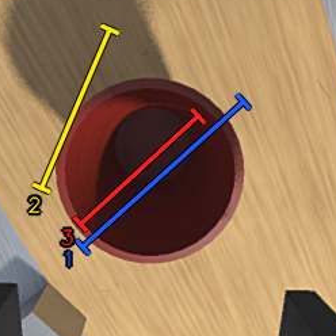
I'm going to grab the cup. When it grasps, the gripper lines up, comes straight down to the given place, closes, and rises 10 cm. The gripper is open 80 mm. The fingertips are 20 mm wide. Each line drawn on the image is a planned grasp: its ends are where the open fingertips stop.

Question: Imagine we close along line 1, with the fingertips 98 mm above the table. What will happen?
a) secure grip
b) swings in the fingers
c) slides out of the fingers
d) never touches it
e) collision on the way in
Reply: d
